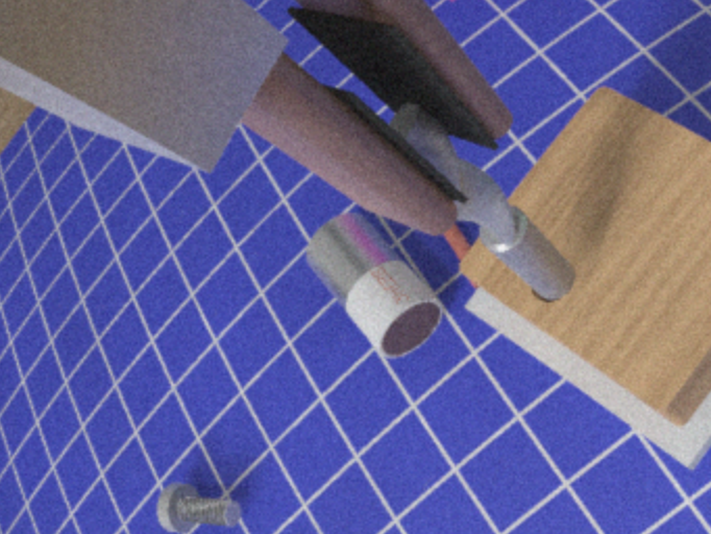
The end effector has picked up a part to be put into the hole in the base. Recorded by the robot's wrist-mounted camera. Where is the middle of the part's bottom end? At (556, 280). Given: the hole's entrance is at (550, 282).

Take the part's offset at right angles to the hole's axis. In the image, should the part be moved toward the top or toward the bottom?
Top
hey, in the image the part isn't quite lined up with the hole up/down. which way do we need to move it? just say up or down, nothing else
up
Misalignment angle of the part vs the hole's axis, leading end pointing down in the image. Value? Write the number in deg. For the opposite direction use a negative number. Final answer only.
0
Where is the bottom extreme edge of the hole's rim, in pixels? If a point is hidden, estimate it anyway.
(549, 302)
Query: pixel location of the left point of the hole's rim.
(530, 283)
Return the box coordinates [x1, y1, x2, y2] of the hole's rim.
[530, 262, 570, 302]
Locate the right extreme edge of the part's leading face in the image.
(572, 278)
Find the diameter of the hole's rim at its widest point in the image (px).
43 px
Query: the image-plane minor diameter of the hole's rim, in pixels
37 px
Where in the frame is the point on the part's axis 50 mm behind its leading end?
(481, 206)
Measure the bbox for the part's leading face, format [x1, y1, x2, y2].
[539, 264, 572, 296]
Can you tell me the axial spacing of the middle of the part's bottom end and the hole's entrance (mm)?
11.3 mm
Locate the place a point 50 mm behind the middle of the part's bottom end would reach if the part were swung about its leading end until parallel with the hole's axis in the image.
(481, 207)
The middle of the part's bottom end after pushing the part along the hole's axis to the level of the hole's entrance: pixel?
(568, 293)
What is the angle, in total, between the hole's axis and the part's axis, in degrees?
0°
